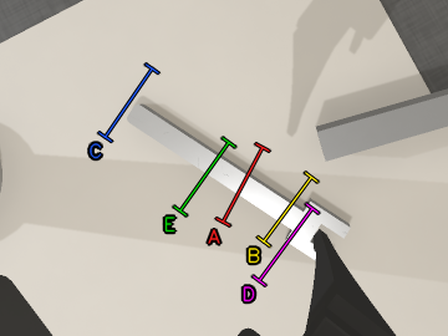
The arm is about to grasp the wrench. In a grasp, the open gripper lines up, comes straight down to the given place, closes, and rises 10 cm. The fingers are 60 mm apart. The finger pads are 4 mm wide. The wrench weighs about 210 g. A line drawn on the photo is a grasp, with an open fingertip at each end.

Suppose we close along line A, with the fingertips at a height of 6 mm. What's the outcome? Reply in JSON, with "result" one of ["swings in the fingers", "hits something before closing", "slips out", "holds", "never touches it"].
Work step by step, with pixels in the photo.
Open fingertips: (223, 222) and (262, 147)
Way in: clear.
The fingers overlap it by 3 mm from their tips.
Width at the pads: 14 mm
Once gripped, the pads press on it head-on.
Weight: about 210 g
Center of mass: (243, 183), 1 mm horizontally from the middle of where it's gripped
The pads can hold that.
Answer: {"result": "holds"}
